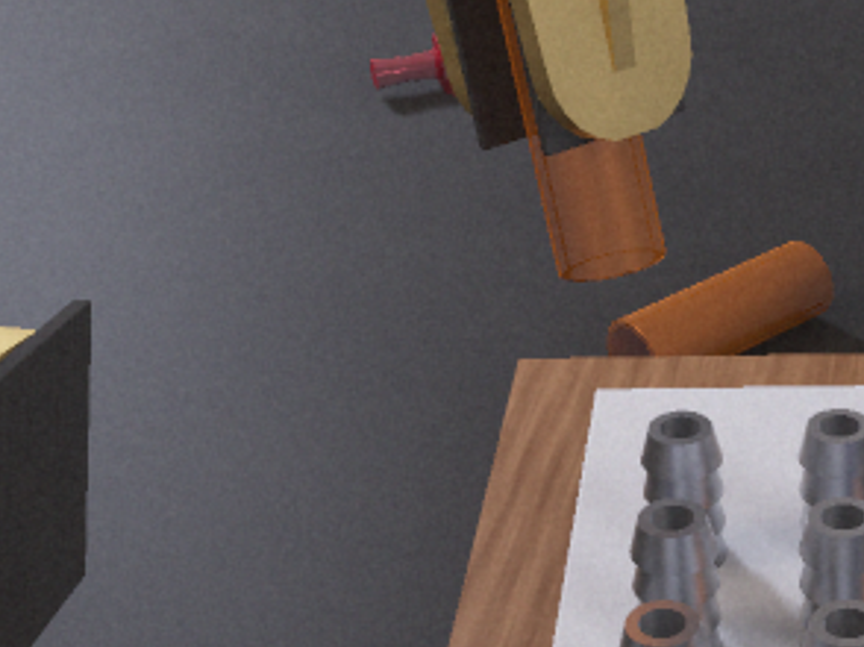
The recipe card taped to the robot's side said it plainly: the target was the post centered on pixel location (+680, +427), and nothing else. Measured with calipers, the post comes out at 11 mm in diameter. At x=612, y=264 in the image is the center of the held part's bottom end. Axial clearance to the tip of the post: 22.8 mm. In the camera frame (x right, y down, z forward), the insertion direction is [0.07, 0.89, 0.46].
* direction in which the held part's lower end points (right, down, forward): [0.21, 0.95, 0.25]

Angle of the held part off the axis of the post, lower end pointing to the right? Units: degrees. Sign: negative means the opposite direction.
8.2

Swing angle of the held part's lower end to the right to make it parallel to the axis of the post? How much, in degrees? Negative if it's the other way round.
-8.2

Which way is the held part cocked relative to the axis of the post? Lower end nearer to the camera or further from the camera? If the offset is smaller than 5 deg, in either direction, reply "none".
nearer

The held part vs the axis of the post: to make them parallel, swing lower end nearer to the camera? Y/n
no
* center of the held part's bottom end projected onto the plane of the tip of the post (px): x=623, y=416
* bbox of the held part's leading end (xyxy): [559, 248, 666, 282]
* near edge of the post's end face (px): x=681, y=445
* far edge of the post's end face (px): x=678, y=410

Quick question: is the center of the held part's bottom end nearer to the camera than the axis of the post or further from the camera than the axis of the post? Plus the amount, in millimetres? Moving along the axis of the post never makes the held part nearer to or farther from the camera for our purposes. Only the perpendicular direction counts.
further, 4 mm

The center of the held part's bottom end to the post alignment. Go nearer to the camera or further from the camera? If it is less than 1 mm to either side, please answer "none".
nearer
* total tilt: 15.2 deg
